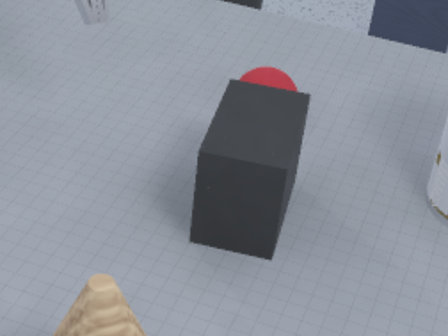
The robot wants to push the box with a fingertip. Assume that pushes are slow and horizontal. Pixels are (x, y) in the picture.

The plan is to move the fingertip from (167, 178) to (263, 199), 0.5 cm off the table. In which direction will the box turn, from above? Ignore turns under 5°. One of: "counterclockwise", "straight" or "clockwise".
clockwise
